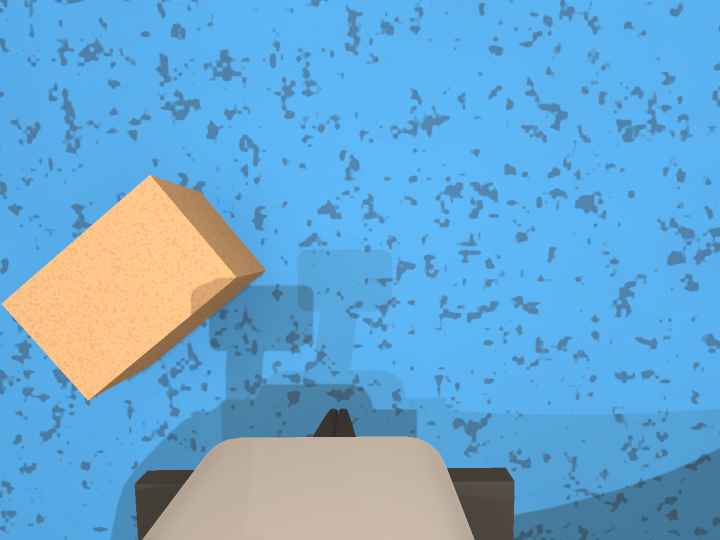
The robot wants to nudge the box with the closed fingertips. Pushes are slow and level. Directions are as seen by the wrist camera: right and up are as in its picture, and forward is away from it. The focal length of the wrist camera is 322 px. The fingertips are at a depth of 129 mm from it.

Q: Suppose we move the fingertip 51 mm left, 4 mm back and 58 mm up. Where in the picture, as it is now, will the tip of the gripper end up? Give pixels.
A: [207, 269]

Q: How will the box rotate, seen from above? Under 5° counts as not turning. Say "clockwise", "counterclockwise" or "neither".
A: counterclockwise
